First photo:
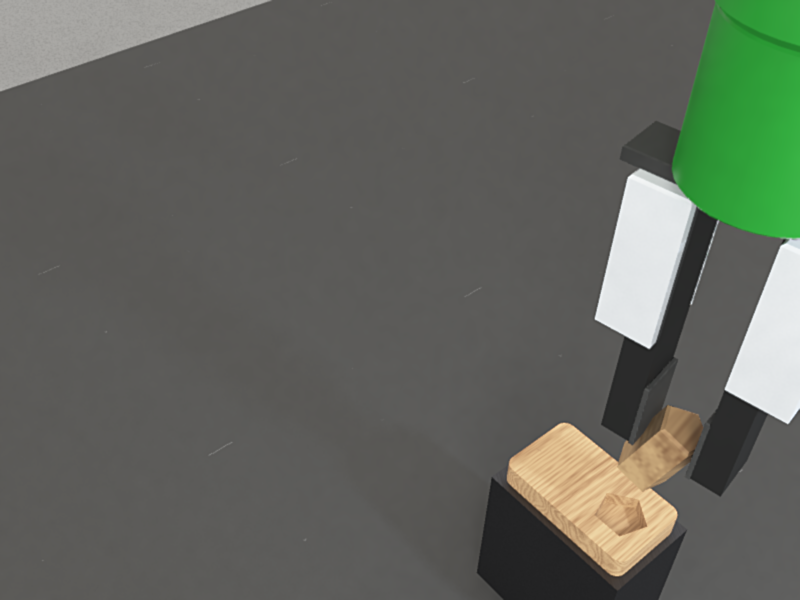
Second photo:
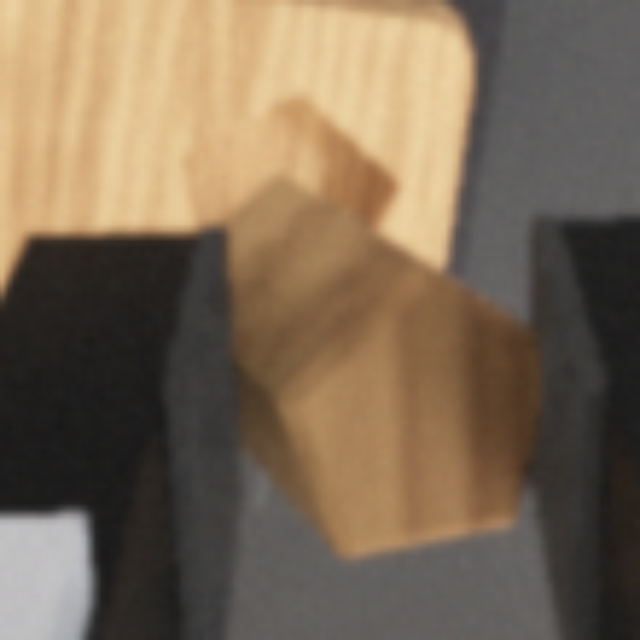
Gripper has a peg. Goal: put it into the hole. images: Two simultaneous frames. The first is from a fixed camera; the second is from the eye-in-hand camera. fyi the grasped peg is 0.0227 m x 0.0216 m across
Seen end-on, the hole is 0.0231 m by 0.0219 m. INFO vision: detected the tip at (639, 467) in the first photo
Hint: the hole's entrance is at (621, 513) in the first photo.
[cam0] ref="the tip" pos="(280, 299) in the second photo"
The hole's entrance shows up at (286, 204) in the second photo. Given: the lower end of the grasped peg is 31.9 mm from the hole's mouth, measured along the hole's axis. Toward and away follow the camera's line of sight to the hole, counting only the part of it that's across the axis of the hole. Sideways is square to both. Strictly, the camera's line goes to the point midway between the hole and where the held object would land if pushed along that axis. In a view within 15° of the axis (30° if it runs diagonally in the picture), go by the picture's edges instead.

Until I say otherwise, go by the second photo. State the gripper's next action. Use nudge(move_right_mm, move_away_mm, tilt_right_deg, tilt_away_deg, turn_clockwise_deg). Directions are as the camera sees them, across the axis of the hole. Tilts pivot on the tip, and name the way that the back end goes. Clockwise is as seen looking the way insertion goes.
nudge(-0.4, 1.8, -20, 7, 9)
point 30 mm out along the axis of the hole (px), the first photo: (634, 472)
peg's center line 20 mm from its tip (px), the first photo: (665, 446)
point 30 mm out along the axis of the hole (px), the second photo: (275, 309)
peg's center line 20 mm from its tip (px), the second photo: (359, 364)
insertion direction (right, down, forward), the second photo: [-0.04, -0.36, 0.93]
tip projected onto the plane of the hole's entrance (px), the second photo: (292, 188)
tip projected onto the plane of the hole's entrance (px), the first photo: (624, 512)
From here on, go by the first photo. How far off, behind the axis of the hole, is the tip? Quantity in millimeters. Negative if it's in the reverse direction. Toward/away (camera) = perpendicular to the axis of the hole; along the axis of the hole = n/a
1.4
